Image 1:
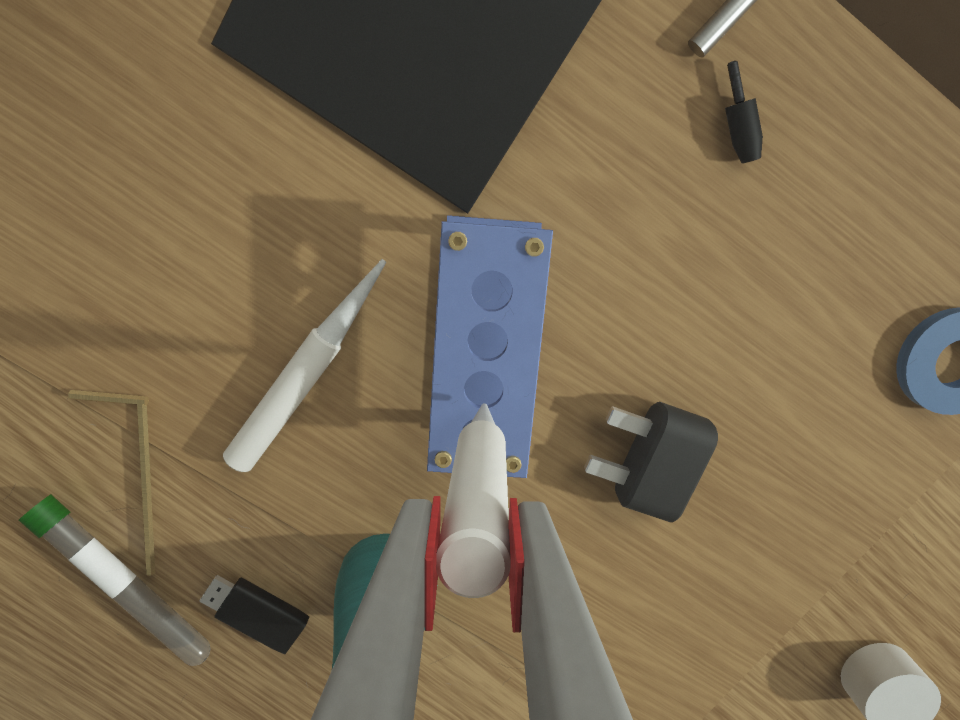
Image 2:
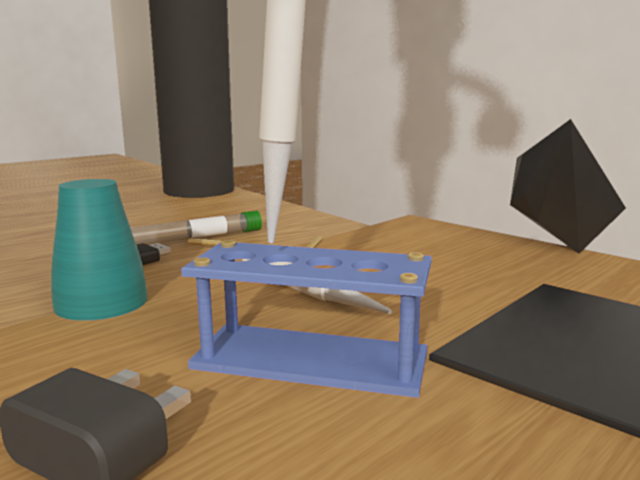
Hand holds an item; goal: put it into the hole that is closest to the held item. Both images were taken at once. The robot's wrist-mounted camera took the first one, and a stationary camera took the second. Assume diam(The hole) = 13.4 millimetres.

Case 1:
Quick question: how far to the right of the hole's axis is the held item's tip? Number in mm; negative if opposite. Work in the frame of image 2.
-3
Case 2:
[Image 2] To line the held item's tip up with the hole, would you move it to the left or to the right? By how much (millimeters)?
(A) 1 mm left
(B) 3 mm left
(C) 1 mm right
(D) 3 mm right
D
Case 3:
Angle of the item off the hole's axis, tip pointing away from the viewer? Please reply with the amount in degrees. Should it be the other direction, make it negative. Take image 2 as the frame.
0
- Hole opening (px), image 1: (483, 390)
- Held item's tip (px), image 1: (484, 406)
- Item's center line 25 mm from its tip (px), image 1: (482, 429)
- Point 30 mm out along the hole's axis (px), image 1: (484, 422)
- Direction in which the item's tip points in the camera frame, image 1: [0.03, -0.19, 0.98]
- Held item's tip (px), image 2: (270, 242)
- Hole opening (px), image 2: (280, 259)
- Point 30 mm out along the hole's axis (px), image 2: (278, 179)
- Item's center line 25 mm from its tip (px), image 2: (275, 175)
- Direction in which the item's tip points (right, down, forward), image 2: [-0.08, 0.96, 0.26]
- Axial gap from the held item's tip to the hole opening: 7 mm
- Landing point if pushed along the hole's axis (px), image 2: (271, 258)
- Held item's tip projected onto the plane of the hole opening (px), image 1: (484, 399)
